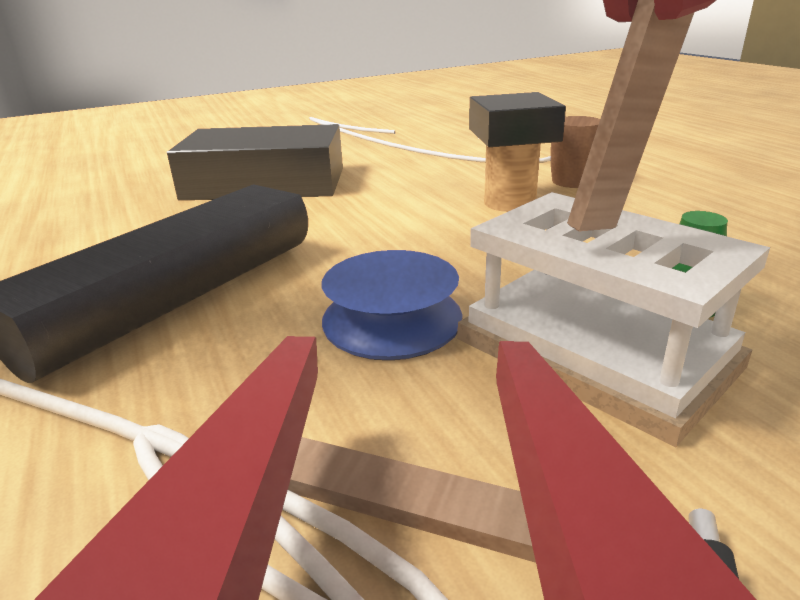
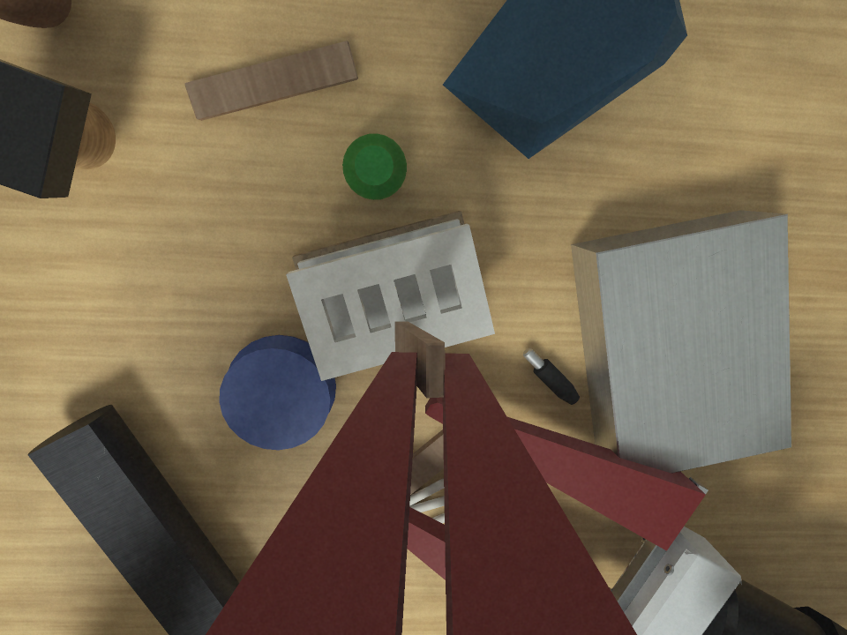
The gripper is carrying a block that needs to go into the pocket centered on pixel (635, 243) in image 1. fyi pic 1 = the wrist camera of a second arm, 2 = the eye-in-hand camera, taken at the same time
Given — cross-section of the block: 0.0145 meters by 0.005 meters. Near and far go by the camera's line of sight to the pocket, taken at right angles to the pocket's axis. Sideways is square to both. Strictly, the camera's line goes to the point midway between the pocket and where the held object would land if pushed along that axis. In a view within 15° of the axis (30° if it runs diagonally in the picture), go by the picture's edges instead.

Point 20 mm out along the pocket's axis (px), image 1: (646, 177)

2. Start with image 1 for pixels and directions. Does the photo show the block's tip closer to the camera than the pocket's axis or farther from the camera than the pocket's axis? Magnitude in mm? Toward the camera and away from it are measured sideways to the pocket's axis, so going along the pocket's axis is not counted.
Closer, 8.5 mm

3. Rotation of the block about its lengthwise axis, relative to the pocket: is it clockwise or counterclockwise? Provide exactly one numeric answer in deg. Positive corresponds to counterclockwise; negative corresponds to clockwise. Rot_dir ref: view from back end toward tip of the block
-15

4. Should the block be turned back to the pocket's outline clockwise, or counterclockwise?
counterclockwise
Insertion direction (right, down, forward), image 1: [0.04, 0.87, 0.49]
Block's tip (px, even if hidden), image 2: (401, 339)
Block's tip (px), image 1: (591, 227)
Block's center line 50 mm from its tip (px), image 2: (423, 359)
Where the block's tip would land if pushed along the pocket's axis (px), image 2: (400, 334)
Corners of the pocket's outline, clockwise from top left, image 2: (393, 279), (415, 274), (426, 317), (405, 323)
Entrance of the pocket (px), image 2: (410, 299)
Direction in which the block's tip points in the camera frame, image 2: [-0.17, -0.07, 0.98]
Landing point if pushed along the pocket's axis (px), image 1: (588, 249)
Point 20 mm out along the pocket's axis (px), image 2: (413, 310)
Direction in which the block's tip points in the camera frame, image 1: [-0.16, 0.86, 0.49]

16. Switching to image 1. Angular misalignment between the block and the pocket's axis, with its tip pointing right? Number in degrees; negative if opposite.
-11

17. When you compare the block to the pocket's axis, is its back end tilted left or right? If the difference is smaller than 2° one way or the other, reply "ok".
Right
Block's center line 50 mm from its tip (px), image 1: (655, 38)

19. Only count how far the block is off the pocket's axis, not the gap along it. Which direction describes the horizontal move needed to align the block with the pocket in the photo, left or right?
Right

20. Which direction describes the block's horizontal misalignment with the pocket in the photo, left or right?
Left

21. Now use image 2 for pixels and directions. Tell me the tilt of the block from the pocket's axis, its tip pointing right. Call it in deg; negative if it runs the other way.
-6

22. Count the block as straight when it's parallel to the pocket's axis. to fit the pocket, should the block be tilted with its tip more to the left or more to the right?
right

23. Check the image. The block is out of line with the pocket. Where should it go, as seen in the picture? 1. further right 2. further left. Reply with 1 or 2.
1

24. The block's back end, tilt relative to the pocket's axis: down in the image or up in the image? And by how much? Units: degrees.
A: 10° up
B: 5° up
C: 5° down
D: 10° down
A

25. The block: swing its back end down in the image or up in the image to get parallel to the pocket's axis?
Down
